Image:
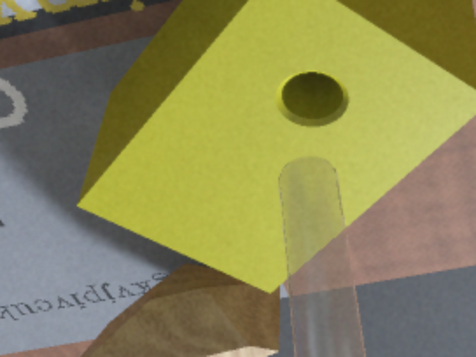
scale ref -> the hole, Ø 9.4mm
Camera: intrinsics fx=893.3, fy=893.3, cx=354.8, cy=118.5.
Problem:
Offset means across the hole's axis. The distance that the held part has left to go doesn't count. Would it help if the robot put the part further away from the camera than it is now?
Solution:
No
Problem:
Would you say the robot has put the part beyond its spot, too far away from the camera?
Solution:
Yes
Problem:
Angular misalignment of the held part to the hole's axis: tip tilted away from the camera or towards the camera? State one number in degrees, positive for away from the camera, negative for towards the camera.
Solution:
-6
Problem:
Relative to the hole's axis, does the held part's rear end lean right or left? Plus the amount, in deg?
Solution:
7° right
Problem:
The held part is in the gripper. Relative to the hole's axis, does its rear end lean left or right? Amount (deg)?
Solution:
7° right
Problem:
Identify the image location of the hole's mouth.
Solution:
x=312, y=99
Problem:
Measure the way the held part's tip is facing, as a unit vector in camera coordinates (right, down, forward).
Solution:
[-0.13, -0.73, 0.67]
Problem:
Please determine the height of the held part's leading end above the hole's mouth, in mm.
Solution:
15.0
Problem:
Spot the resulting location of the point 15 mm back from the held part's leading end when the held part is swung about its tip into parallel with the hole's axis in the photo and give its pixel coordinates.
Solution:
x=304, y=257
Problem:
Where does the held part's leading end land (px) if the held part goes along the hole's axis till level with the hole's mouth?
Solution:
x=310, y=103
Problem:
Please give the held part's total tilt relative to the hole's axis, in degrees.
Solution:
9
